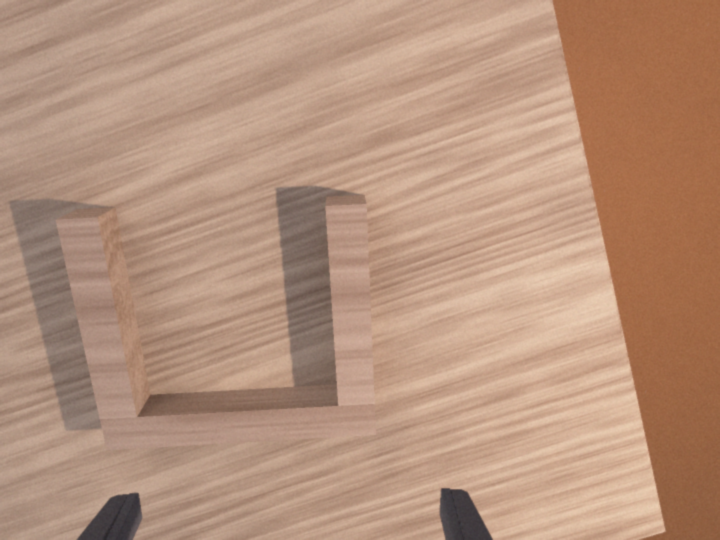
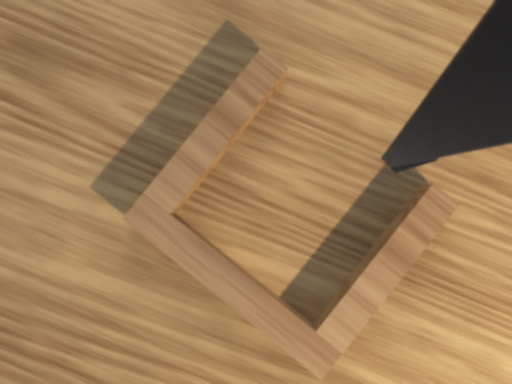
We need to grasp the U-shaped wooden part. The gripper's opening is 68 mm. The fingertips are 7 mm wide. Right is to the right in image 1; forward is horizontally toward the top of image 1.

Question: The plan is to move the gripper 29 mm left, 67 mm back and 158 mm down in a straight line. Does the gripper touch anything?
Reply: Yes.
